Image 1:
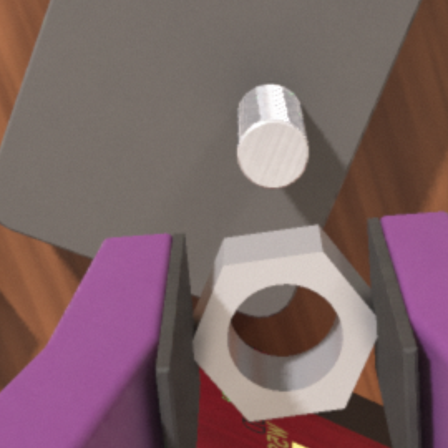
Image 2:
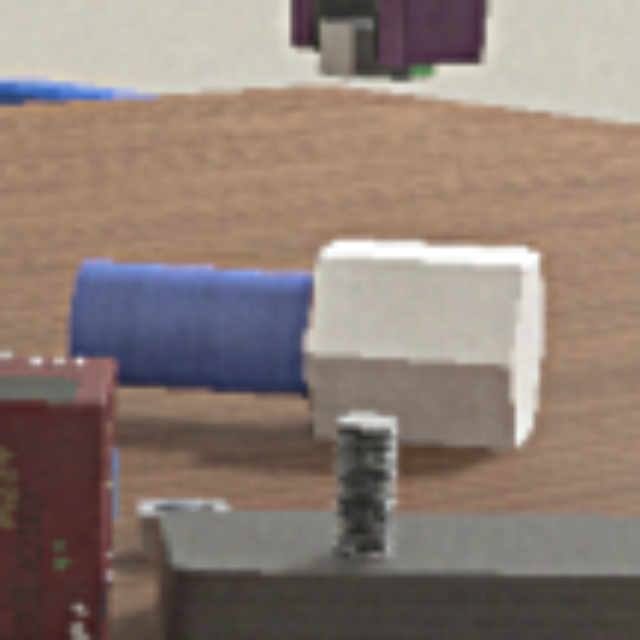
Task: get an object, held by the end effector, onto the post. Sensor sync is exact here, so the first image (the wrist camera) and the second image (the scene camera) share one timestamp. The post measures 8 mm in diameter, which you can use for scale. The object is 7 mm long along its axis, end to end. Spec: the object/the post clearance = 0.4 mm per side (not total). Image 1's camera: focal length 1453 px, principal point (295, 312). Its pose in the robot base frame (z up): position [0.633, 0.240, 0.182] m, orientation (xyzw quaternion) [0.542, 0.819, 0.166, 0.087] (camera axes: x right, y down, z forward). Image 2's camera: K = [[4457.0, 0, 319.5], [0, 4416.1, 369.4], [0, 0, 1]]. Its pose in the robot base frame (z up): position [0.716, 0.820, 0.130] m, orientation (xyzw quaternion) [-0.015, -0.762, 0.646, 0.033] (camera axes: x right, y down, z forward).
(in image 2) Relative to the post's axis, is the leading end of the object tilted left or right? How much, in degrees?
0°

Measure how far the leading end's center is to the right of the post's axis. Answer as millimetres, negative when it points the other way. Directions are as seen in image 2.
-0.3
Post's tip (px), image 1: (273, 155)
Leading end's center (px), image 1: (282, 306)
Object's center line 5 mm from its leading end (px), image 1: (284, 329)
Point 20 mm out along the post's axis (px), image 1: (277, 210)
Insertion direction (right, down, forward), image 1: [-0.04, -0.37, 0.93]
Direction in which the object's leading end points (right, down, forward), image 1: [-0.04, -0.36, 0.93]
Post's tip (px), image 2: (367, 419)
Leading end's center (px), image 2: (376, 75)
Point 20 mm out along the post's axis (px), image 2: (372, 266)
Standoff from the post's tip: 44.6 mm
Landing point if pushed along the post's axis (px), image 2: (364, 419)
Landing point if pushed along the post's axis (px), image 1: (270, 157)

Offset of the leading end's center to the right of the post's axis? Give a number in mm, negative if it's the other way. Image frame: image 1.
-0.3

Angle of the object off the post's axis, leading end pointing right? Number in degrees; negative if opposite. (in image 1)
0
